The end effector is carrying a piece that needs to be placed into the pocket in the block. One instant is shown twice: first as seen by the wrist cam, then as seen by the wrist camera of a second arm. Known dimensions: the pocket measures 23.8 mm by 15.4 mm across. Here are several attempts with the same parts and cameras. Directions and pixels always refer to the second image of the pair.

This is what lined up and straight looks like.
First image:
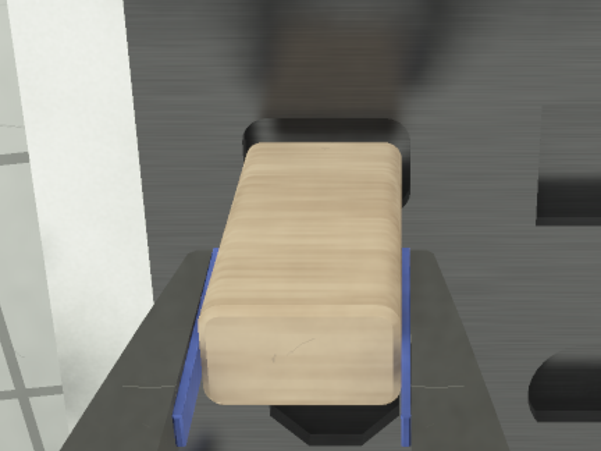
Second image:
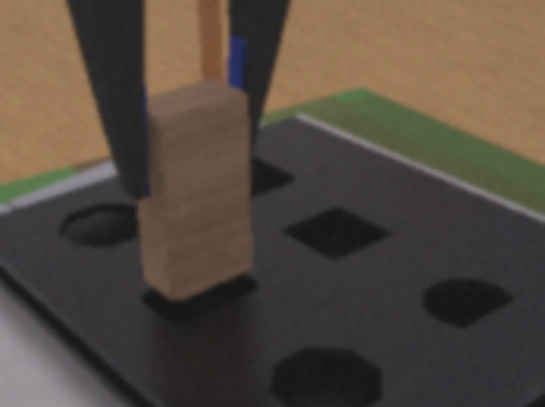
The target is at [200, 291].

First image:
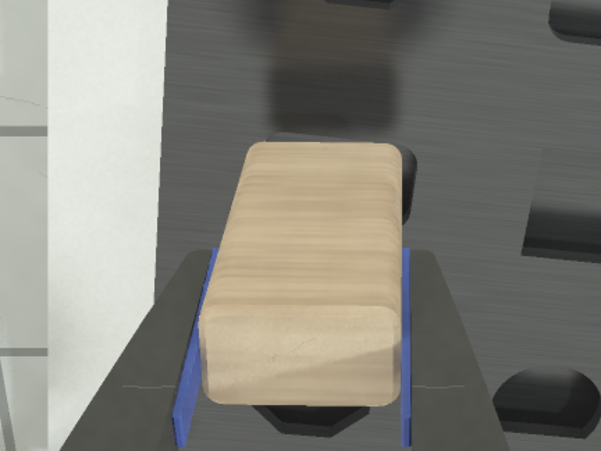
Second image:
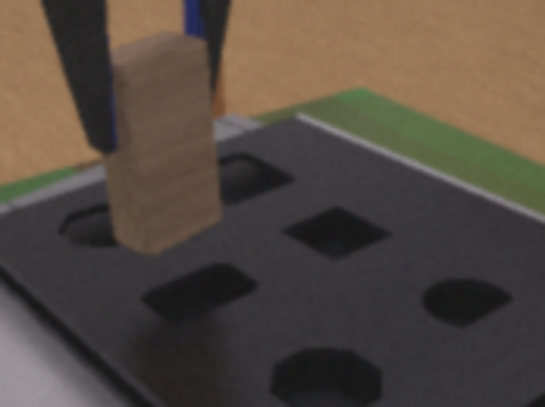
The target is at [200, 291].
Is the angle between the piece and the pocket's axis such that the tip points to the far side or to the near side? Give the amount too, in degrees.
1 degree to the near side
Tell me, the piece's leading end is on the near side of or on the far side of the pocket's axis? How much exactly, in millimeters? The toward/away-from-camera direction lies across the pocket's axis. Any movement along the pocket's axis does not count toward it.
5 mm to the far side
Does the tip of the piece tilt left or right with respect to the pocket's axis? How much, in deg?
2 degrees right
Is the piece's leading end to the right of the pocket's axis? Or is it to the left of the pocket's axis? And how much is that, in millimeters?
6 mm left
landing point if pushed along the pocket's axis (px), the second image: [173, 280]

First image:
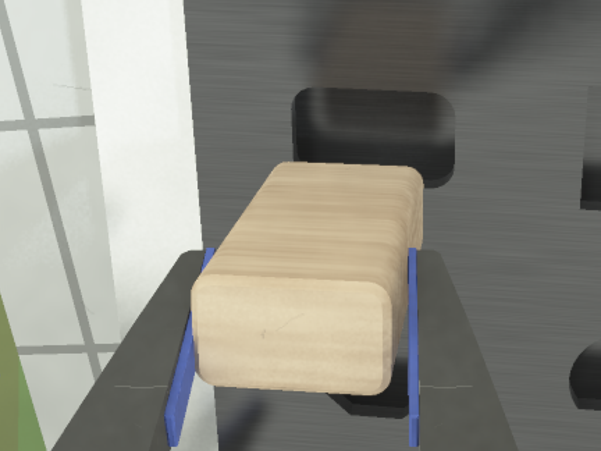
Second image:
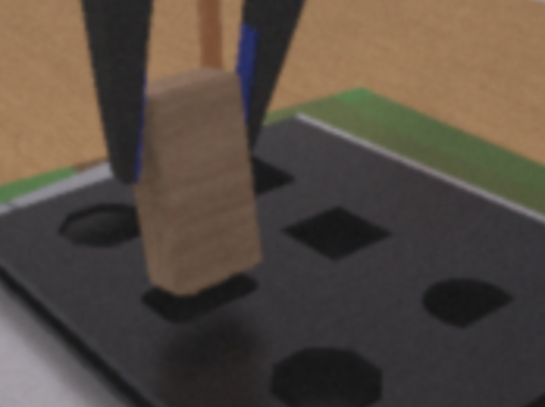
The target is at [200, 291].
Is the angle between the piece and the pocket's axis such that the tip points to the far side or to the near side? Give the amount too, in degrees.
8 degrees to the near side
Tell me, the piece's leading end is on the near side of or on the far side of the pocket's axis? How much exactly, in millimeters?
7 mm to the near side
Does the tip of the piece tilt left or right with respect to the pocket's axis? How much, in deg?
5 degrees right
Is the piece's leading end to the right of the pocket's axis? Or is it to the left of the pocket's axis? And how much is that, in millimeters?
2 mm right
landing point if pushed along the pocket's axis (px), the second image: [208, 308]

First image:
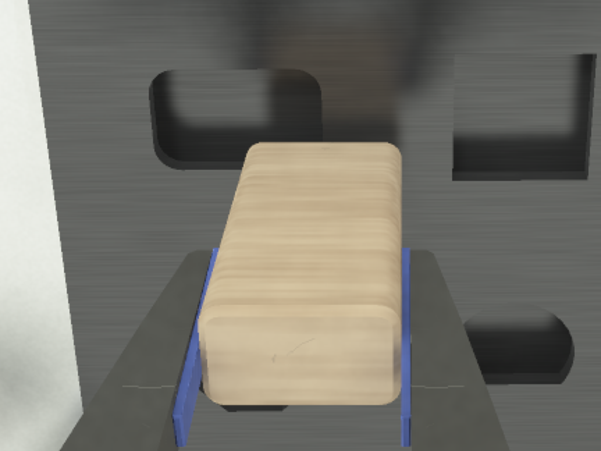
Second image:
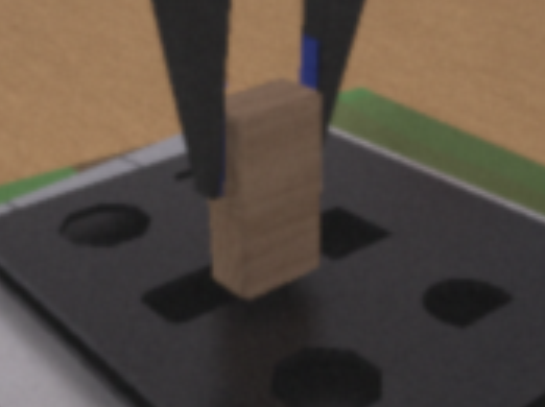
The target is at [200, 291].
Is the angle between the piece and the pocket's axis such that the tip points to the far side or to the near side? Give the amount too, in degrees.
1 degree to the far side
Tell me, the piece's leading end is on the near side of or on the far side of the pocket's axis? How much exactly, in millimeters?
1 mm to the far side
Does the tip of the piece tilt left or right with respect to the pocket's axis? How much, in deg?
0 degrees
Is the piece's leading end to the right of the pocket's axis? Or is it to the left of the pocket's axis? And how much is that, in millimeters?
15 mm right
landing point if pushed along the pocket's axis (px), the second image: [267, 286]

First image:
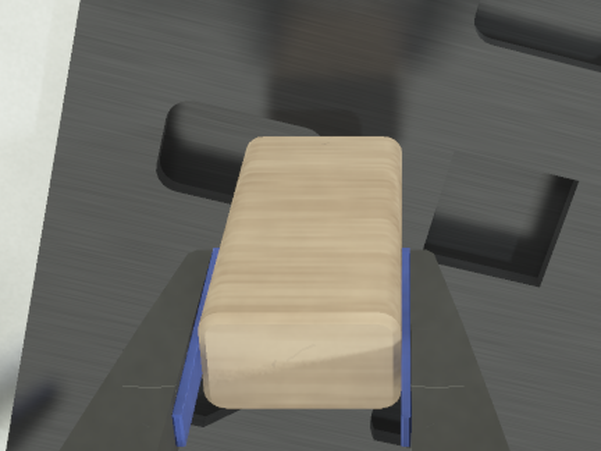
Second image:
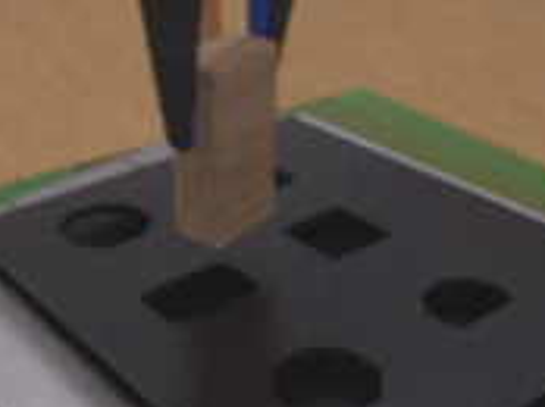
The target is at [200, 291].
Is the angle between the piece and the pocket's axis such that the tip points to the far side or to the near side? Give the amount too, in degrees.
2 degrees to the far side
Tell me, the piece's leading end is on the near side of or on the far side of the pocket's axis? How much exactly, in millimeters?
12 mm to the far side
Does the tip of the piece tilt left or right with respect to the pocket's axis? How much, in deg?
2 degrees left
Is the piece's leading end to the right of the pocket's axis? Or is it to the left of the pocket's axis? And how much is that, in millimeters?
6 mm right
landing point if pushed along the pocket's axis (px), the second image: [227, 261]
